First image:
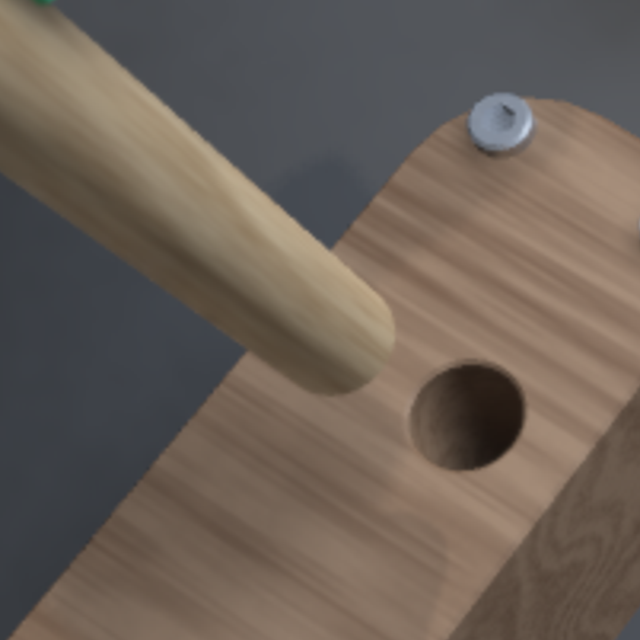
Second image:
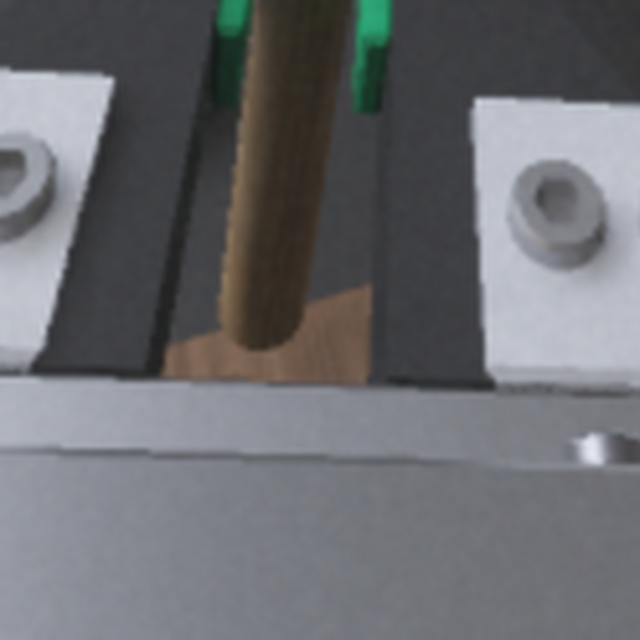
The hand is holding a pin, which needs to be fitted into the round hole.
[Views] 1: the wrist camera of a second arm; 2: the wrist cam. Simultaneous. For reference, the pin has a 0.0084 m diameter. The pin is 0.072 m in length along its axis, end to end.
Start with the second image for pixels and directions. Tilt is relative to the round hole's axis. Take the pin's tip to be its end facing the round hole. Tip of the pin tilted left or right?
Left
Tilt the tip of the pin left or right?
Right
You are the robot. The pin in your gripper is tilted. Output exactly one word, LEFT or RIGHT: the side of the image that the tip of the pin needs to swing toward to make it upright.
RIGHT
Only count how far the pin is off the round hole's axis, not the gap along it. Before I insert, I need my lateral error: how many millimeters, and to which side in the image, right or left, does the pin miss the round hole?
3.7 mm, right
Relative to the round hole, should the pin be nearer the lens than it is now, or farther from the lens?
Farther
